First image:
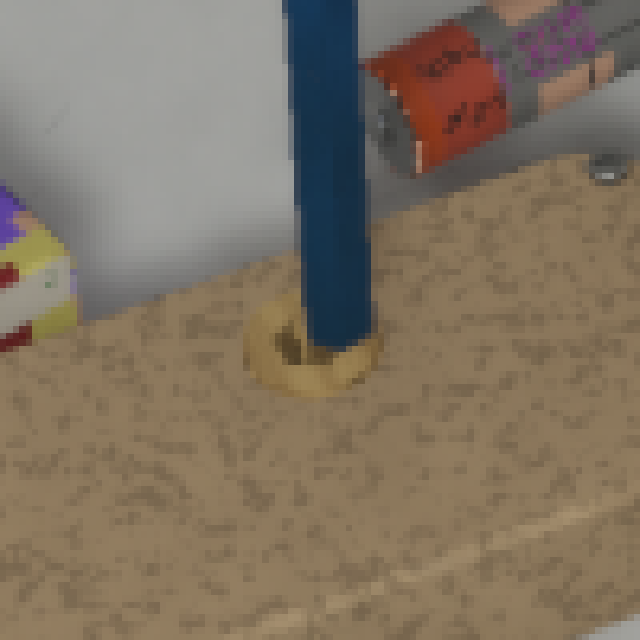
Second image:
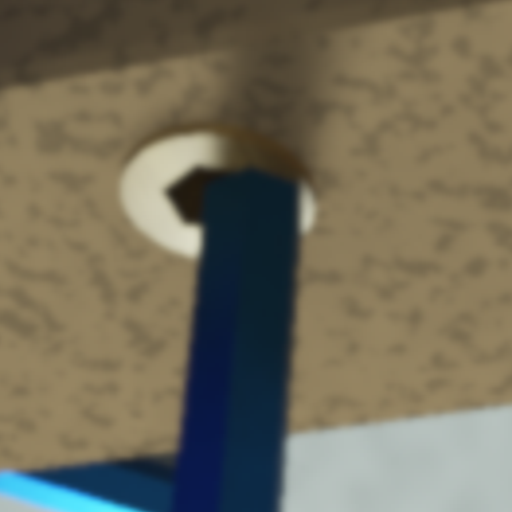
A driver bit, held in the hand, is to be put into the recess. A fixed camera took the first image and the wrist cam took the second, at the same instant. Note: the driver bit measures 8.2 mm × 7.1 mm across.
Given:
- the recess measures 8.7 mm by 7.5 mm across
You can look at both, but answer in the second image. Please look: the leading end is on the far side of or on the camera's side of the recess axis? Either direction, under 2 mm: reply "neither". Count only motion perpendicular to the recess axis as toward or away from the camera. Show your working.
The second image: leading end at [255, 196], recess at [217, 200]
The first image: leading end at [338, 327], recess at [312, 339]
Let g be the gap along the axis, d the offset away from the second image's camera, and s the offset to the right in the second image
s ≈ 2.8 mm
In the second image it looks -0.7 mm out along the axis: 0.77 g + 0.64 d - 0.01 s = -0.7
In the first image it looks 0.9 mm out along the axis: 0.69 g - 0.72 d - 0.11 s = 0.9
Solving: g = 0.3 mm, d = -1.4 mm
Answer: neither

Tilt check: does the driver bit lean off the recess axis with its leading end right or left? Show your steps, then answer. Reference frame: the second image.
Leading end at [255, 196]
20 mm back along its center line: [236, 411]
If it were straight, that would be at [226, 412]
The difference has a component of 10.1 px right
At about 14.28 px/mm, that's 10.1 / 14.28 = 0.7 mm
Its back end leans asin(0.7 / 20) = 2° that way, so its leading end points left
Answer: left

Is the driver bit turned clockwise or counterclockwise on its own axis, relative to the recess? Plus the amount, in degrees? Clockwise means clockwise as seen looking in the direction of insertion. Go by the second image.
clockwise, 16°

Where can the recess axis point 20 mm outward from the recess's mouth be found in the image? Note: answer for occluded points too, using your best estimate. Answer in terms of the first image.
[296, 206]

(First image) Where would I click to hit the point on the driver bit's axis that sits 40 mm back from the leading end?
[322, 49]

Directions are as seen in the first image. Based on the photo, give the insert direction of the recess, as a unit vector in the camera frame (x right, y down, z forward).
[0.03, 0.64, 0.77]

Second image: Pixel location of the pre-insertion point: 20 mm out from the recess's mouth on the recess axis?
[185, 415]

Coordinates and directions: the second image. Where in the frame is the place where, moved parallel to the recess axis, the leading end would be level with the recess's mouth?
[255, 194]

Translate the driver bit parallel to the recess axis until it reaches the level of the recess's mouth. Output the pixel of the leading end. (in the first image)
[339, 329]

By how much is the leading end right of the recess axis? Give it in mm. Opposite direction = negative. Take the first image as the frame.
2.9

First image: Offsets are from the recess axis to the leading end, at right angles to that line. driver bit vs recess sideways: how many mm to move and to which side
2.9 mm, left
